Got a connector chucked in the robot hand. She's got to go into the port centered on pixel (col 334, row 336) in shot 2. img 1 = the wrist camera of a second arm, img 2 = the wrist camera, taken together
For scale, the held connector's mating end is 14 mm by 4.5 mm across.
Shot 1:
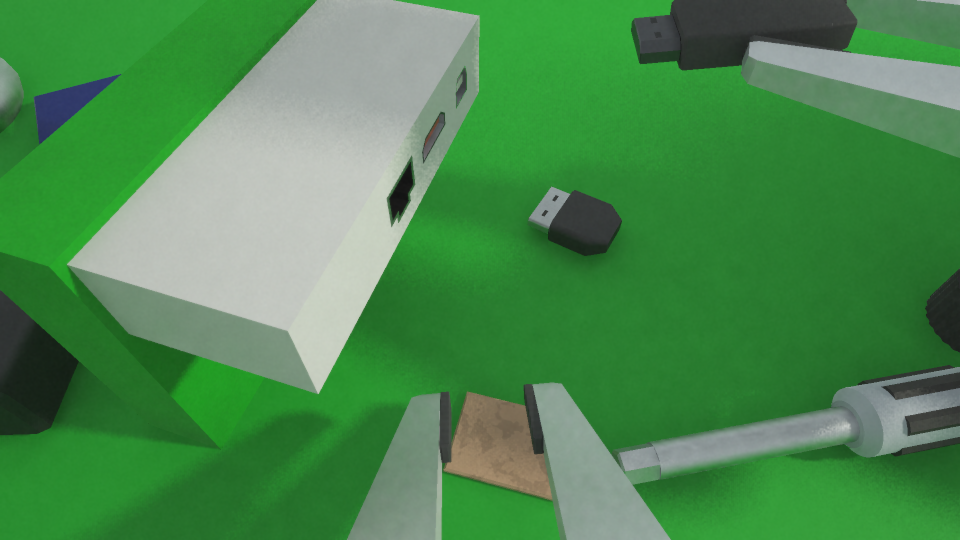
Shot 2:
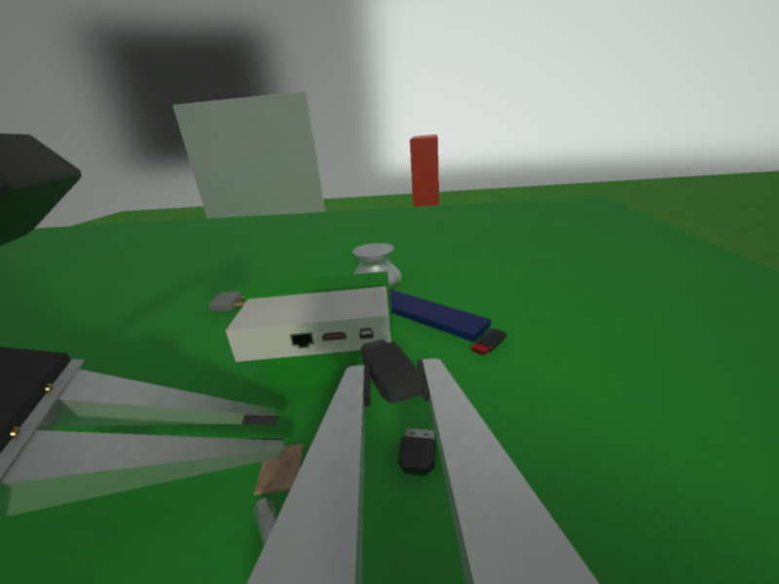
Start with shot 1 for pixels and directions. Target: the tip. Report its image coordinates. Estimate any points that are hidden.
(635, 38)
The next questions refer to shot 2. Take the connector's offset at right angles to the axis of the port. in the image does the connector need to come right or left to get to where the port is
left
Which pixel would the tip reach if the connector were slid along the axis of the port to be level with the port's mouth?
(373, 307)
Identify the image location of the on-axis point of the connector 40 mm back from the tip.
(401, 385)
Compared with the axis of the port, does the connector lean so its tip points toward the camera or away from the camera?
away
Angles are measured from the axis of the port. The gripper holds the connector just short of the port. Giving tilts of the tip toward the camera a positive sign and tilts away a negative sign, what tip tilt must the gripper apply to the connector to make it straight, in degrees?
+10°
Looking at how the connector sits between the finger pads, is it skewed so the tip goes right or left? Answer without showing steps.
left
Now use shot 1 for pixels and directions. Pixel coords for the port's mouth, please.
(433, 134)
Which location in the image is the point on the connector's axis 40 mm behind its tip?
(817, 21)
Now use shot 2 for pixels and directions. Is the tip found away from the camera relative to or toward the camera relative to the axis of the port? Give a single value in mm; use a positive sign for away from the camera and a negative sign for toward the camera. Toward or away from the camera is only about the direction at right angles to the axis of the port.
-23
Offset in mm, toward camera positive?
23 mm
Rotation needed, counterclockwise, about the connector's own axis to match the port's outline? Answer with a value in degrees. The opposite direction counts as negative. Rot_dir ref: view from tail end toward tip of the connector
0
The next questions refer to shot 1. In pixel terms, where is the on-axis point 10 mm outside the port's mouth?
(473, 142)
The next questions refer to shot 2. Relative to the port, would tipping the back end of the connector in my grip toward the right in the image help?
No
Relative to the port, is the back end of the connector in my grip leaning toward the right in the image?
Yes
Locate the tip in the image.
(373, 345)
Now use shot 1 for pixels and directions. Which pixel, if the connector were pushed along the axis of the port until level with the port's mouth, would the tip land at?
(468, 8)
